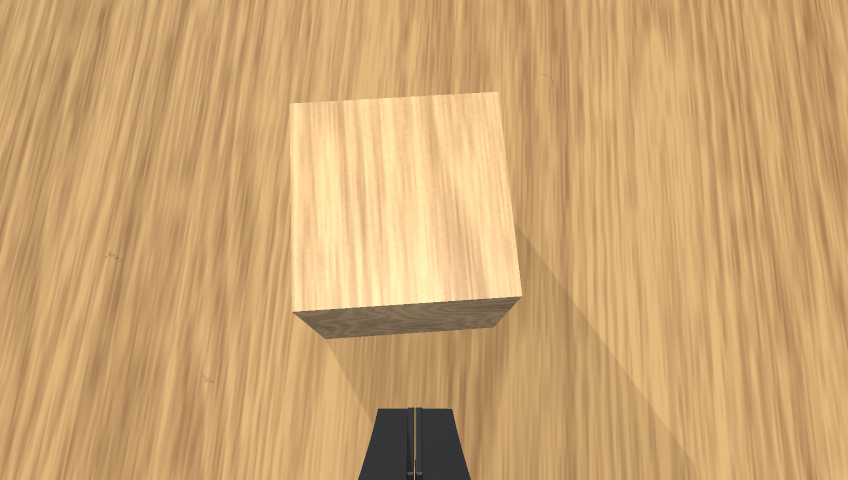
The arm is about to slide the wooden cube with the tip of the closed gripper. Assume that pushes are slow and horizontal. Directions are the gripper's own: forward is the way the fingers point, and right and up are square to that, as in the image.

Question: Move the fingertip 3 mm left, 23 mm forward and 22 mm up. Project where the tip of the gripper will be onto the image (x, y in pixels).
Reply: [404, 279]

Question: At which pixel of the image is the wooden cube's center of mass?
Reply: [403, 228]

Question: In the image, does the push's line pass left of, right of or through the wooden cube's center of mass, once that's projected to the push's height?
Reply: Through it

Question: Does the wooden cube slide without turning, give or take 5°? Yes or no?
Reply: Yes
